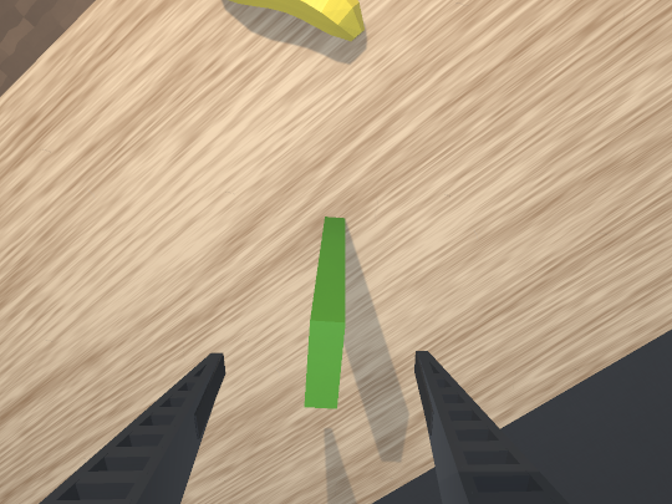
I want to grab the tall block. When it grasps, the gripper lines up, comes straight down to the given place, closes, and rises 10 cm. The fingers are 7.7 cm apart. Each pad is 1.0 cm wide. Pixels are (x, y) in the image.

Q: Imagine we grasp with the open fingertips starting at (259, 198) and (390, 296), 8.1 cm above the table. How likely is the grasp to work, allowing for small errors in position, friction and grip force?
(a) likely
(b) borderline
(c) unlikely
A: c
